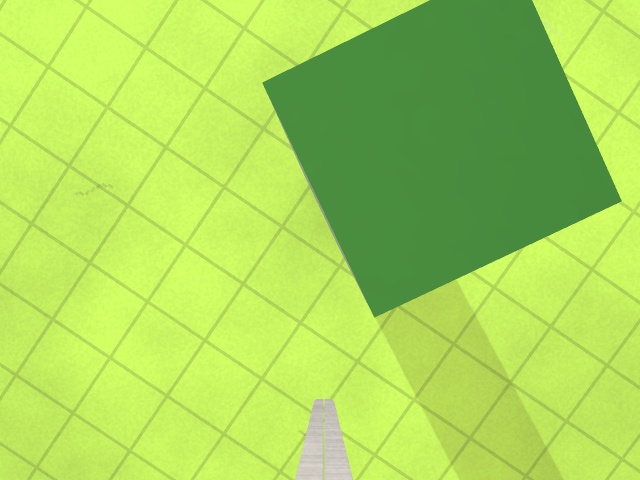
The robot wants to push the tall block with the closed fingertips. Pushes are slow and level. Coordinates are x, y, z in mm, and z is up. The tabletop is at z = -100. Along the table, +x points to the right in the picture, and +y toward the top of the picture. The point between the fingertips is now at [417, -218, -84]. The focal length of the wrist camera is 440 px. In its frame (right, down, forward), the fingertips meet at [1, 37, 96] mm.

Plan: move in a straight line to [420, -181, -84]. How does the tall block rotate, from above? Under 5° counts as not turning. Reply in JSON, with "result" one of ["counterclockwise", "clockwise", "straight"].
{"result": "clockwise"}

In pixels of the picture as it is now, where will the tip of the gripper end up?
[339, 239]

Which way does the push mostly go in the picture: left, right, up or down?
up

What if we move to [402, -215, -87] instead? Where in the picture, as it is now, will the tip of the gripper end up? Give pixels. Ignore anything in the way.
[257, 389]
